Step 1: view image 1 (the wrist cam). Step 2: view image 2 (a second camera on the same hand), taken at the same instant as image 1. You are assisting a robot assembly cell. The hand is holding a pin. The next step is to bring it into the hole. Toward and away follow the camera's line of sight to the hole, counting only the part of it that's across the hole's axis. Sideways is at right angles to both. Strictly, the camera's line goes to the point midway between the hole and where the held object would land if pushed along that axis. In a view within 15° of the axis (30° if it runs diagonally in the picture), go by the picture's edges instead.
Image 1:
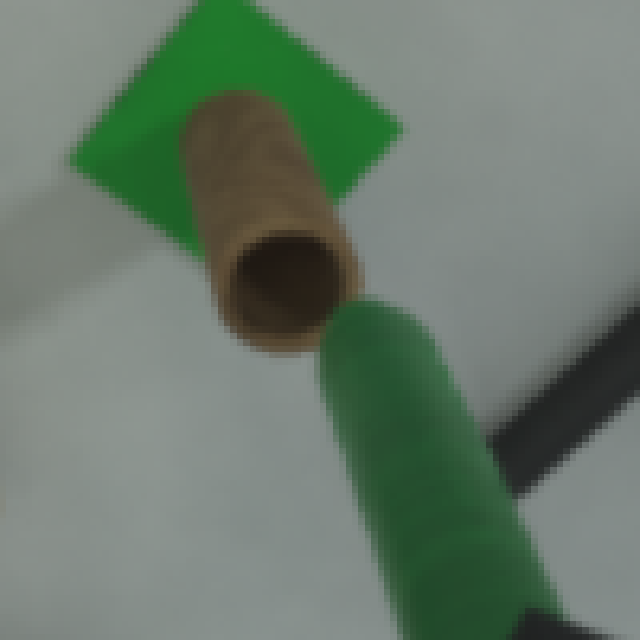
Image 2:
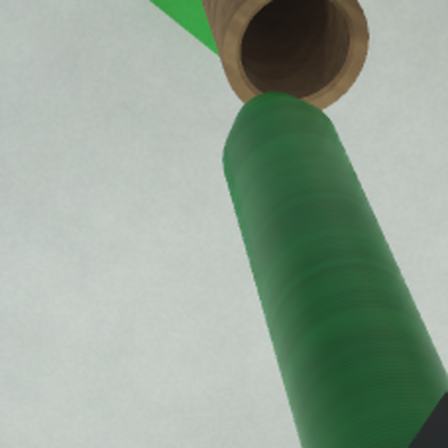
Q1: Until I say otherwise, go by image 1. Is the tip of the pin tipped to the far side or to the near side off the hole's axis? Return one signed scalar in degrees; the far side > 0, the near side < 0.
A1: 0
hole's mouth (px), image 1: (288, 286)
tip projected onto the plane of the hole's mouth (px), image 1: (336, 270)
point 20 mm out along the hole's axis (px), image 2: (328, 120)
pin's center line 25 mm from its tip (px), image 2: (312, 241)
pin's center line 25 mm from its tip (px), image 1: (414, 454)
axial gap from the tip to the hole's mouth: 16.9 mm
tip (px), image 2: (270, 127)
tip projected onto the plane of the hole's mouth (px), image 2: (248, 66)
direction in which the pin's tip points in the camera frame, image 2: [0.00, -0.60, 0.80]
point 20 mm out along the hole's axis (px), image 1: (315, 364)
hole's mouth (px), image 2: (295, 48)

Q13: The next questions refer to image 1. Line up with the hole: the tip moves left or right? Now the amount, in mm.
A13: 5.4 mm left
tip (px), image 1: (363, 333)

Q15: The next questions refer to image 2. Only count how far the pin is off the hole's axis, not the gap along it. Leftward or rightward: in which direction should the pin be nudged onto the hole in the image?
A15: Rightward
